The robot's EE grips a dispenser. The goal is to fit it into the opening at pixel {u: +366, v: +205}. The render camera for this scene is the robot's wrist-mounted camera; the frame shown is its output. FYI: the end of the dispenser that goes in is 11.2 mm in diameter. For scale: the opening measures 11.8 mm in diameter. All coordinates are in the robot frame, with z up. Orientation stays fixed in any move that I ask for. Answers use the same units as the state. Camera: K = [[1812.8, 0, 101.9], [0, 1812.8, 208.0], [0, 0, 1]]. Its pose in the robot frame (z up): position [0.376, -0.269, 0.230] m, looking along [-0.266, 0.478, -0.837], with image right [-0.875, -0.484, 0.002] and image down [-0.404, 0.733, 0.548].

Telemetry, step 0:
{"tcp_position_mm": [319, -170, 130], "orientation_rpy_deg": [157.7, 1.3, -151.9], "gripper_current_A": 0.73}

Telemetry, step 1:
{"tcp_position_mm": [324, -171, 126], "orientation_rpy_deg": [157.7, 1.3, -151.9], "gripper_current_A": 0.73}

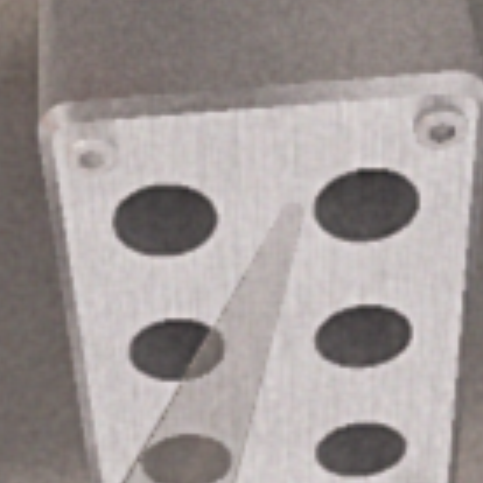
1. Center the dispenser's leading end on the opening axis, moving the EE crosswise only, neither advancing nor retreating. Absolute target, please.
[312, -169, 124]

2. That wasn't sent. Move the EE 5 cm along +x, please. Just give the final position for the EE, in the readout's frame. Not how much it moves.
[374, -171, 126]

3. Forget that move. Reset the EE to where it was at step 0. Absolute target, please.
[319, -170, 130]
